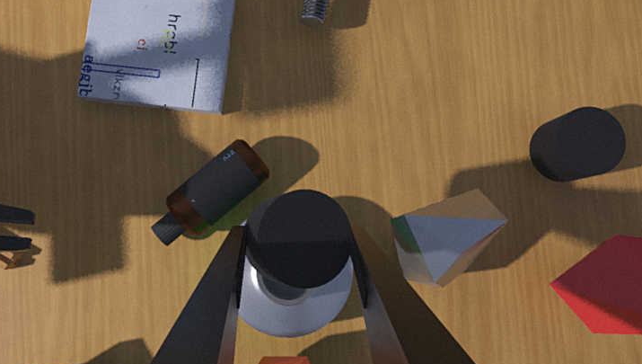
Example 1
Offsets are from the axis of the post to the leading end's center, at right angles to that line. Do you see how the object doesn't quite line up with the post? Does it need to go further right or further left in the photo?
It needs to go further right.

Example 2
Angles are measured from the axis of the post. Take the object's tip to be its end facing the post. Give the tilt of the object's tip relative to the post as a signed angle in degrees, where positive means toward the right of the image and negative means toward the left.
-14.2°

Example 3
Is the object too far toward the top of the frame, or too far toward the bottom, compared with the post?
Too far toward the top
